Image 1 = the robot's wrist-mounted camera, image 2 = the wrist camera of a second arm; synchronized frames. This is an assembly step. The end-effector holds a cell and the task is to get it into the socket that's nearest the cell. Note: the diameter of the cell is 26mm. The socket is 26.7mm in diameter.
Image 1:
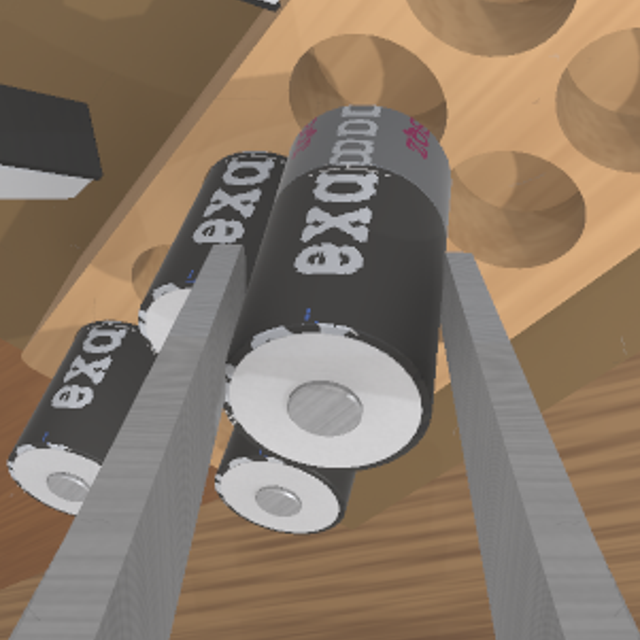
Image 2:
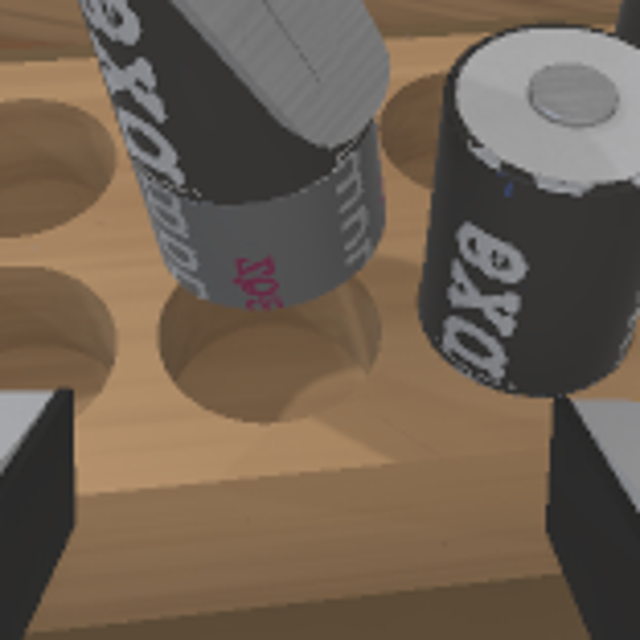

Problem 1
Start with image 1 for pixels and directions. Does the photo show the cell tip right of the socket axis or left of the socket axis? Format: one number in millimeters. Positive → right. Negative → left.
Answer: 4.0
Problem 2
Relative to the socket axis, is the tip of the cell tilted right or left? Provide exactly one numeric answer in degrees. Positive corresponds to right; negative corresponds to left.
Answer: -4
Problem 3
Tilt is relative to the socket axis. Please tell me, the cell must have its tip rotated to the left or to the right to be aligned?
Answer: To the right.
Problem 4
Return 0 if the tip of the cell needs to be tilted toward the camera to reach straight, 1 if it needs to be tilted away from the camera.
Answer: 0
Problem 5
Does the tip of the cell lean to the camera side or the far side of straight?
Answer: It leans to the far side, by 6°.
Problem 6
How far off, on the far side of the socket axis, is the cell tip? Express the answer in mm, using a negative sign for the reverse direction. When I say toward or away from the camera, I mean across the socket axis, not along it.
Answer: 2.5
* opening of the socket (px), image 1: [367, 106]
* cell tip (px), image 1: [369, 176]
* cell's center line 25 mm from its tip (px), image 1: [350, 275]
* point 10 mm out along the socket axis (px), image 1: [354, 142]
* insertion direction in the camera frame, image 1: [0.15, -0.72, 0.68]
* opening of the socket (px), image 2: [269, 328]
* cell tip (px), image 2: [272, 223]
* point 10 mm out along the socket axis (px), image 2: [268, 274]
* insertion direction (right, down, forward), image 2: [-0.02, 0.68, 0.74]
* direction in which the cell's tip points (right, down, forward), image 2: [0.11, 0.68, 0.72]
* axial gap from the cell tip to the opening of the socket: 13.5 mm
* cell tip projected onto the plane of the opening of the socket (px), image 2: [274, 298]
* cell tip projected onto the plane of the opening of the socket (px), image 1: [386, 126]
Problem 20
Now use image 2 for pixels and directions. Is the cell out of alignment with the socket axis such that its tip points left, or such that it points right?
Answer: right
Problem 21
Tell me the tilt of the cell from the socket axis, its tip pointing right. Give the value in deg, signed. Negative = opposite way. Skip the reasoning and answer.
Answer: 8
